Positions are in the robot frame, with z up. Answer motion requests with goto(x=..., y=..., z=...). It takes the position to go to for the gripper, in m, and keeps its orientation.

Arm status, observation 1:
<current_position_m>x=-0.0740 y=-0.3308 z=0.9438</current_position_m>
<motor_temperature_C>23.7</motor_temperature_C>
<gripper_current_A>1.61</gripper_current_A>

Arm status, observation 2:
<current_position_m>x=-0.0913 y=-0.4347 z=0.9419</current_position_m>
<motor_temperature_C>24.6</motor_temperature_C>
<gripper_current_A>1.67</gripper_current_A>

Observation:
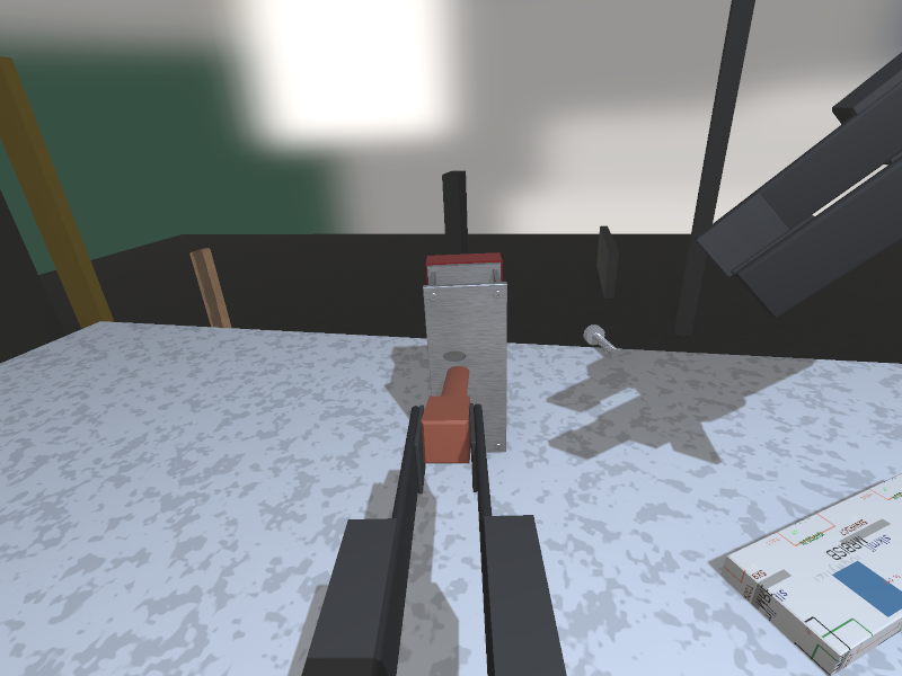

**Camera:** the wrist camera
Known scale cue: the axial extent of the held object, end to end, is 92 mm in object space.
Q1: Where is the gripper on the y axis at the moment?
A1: -0.4347 m
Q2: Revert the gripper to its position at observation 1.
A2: goto(x=-0.0740, y=-0.3308, z=0.9438)
